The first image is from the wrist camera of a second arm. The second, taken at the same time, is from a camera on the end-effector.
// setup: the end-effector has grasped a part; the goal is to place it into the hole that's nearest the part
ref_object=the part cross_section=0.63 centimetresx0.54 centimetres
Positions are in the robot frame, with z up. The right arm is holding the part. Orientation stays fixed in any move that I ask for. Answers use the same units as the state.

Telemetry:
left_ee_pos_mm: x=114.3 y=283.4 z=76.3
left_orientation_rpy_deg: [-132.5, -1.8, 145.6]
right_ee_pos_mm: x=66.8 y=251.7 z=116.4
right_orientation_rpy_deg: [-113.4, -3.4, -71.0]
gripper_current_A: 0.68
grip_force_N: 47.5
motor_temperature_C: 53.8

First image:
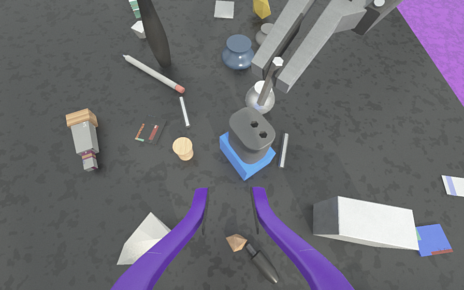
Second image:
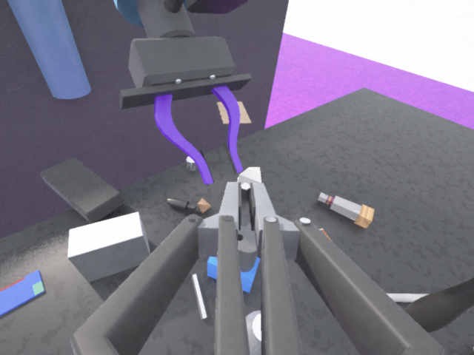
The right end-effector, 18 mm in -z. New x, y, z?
x=66.8 y=251.7 z=98.4
